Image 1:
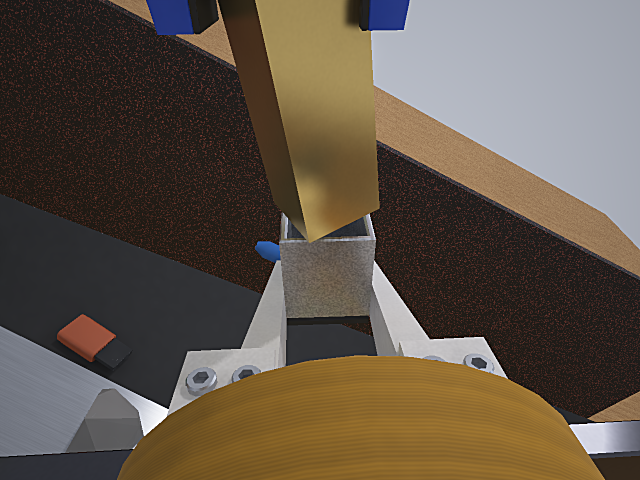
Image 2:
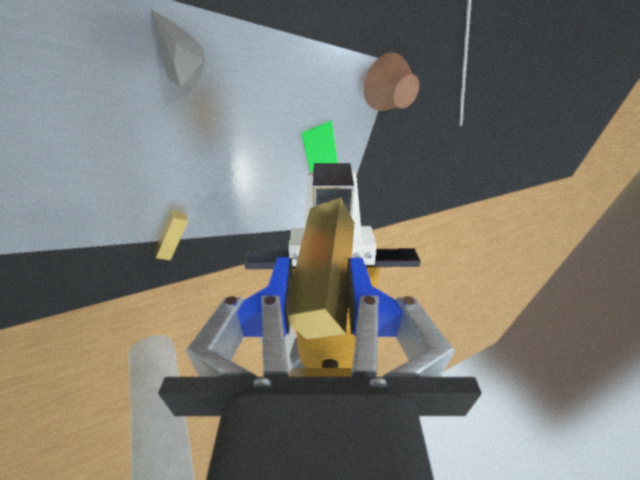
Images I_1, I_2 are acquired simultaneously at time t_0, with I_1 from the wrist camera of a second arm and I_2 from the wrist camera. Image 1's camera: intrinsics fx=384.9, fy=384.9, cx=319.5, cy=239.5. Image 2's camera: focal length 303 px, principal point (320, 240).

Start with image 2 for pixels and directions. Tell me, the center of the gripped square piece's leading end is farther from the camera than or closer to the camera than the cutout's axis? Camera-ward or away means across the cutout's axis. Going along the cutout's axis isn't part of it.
farther
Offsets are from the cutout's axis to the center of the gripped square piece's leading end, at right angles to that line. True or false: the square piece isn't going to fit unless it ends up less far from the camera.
True
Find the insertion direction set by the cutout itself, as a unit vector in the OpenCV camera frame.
[0.00, -0.63, 0.78]
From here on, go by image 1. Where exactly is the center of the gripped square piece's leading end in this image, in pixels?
(324, 205)
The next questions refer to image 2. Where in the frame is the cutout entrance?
(333, 204)
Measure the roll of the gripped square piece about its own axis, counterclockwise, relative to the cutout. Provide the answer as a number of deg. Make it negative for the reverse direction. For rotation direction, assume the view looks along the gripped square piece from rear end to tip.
27
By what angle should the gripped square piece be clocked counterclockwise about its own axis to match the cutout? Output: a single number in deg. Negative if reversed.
-27
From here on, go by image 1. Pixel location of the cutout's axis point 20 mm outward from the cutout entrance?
(325, 141)
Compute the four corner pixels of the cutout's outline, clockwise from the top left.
(289, 196), (358, 194), (367, 234), (286, 236)
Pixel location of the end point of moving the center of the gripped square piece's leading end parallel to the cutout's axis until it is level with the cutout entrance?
(324, 222)
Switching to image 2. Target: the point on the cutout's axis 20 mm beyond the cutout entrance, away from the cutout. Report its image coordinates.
(334, 224)
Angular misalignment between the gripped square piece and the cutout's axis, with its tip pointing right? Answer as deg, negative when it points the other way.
8
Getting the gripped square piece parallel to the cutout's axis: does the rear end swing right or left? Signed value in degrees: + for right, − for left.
8
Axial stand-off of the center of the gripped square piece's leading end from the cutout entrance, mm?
5.1 mm
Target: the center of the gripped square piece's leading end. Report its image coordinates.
(332, 215)
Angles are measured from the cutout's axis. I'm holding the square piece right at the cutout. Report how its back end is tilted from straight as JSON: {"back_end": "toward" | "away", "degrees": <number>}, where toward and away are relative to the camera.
{"back_end": "away", "degrees": 5}
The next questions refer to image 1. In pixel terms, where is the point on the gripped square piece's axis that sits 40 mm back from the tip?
(294, 29)
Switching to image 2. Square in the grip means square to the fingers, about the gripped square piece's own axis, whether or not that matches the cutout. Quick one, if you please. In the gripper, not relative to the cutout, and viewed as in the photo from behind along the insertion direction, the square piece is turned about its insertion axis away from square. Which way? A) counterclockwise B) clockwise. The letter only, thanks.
A
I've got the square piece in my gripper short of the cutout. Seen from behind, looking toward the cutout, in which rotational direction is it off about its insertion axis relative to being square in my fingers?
Counter-clockwise
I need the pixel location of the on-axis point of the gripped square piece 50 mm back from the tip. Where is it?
(321, 285)
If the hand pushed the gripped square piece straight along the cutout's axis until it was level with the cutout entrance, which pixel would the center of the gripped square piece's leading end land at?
(332, 210)
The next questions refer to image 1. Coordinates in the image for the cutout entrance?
(325, 213)
